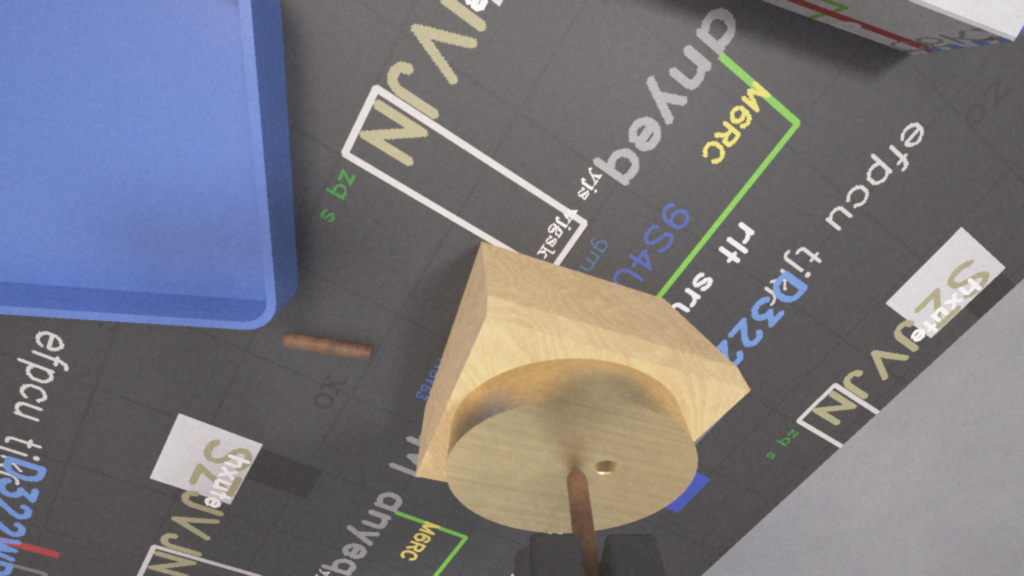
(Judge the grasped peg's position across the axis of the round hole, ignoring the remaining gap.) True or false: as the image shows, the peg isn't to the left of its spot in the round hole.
False
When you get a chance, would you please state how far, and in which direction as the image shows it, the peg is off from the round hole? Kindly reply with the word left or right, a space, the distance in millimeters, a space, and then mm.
left 7.4 mm
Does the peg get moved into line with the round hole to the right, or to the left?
right
